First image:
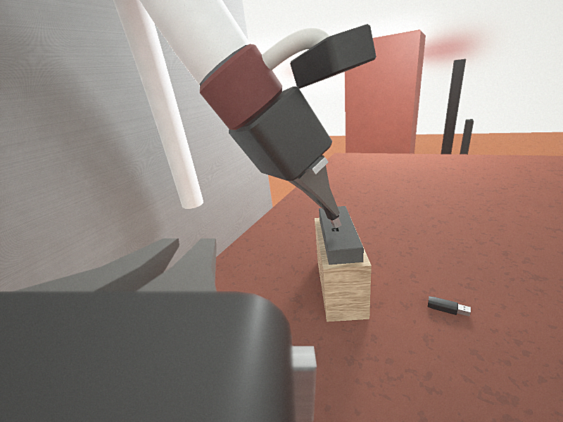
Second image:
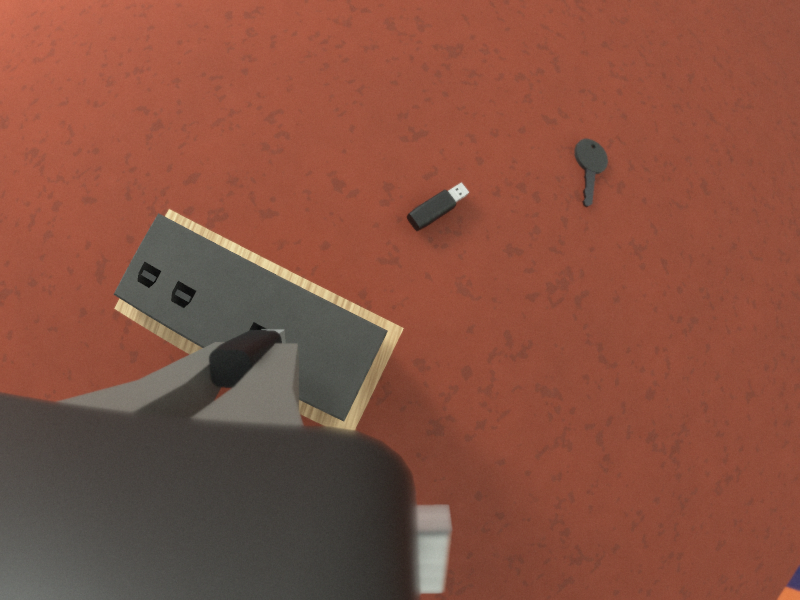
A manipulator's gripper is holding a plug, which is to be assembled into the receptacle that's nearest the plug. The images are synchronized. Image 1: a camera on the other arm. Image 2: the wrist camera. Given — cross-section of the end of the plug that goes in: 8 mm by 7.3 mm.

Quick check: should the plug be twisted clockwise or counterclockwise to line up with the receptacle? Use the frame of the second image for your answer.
clockwise
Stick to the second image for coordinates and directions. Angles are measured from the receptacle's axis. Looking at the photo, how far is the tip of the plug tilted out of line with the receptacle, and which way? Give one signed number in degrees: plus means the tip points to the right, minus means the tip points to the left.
8.2°
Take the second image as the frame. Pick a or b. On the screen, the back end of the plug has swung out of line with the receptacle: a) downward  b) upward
a
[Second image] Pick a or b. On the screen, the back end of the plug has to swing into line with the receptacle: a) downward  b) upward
b
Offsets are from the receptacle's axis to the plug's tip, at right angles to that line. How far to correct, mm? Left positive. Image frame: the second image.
7 mm
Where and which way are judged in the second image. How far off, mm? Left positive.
-7 mm
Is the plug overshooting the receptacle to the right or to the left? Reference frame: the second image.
right
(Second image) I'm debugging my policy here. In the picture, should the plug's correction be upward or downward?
Upward
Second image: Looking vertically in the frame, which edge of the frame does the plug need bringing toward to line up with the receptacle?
The top edge
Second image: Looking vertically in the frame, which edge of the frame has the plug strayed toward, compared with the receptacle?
The bottom edge
